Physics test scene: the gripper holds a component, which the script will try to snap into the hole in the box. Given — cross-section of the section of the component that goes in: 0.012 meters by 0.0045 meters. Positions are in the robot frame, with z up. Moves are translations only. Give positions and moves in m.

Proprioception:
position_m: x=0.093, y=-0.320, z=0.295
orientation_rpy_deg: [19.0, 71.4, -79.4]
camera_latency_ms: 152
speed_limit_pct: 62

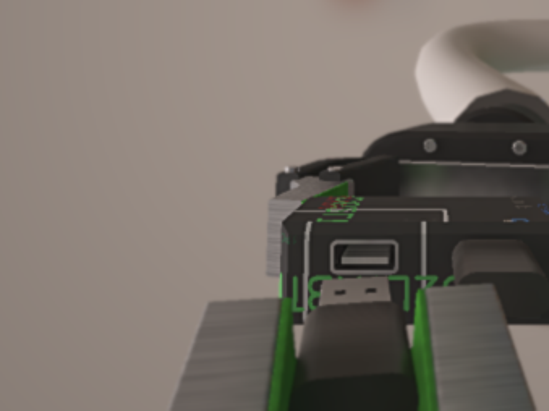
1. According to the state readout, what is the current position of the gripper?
x=0.093, y=-0.320, z=0.295
